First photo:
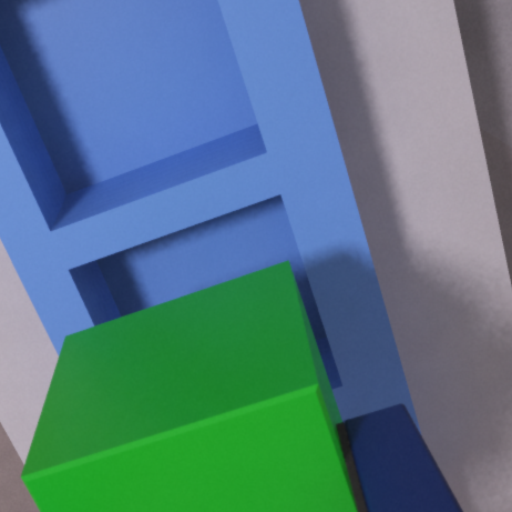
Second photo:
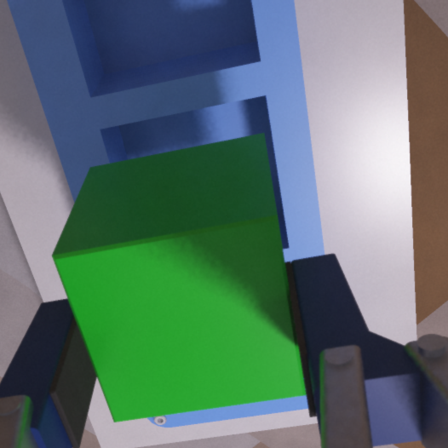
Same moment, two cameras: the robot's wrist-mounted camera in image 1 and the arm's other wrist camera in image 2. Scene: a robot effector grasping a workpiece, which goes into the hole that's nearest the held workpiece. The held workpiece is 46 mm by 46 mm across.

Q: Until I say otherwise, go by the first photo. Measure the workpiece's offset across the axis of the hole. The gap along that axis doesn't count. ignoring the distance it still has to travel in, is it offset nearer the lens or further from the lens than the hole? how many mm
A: further from the lens, 1.1 mm
